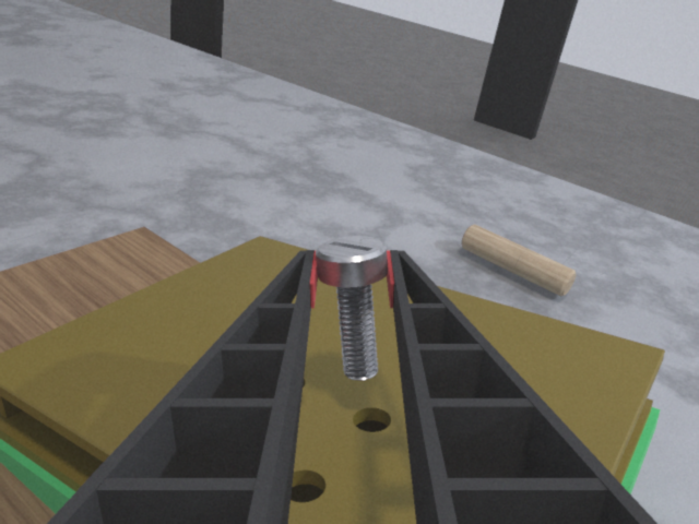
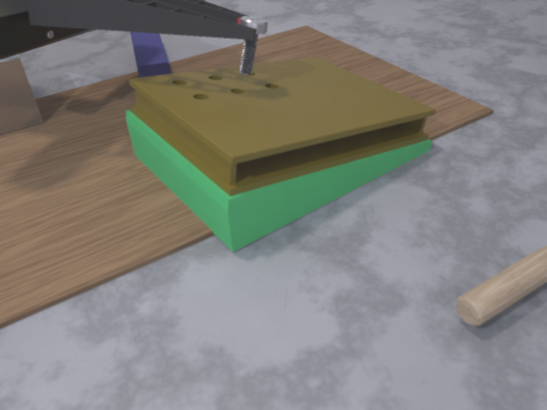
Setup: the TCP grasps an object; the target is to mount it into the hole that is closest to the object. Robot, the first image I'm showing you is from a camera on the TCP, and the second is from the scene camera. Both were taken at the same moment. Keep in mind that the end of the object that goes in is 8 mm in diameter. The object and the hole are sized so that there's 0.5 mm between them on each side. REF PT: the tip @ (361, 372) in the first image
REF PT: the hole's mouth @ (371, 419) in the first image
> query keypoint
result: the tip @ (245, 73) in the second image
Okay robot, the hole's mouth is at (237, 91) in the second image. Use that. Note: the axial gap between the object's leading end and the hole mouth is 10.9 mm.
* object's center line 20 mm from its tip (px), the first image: (354, 292)
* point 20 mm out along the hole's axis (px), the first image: (373, 345)
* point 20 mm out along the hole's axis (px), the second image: (240, 57)
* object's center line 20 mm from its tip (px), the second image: (251, 38)
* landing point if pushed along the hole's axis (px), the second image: (244, 90)
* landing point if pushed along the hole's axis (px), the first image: (360, 411)
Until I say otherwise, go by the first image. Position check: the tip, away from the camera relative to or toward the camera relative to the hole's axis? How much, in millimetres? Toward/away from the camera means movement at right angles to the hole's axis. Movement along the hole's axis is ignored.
away, 3.0 mm
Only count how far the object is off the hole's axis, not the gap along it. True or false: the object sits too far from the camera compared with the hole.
True
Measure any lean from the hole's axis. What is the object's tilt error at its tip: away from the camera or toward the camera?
The tip is off by 3° toward the camera.
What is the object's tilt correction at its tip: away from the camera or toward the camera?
The tip needs 3° away from the camera.
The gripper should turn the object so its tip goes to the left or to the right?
So the tip goes to the left.
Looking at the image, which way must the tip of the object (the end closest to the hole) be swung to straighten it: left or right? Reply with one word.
left
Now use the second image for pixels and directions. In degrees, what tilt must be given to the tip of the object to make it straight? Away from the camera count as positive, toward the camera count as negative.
+3°
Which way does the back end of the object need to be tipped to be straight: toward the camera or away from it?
The back end needs to be tipped toward the camera.
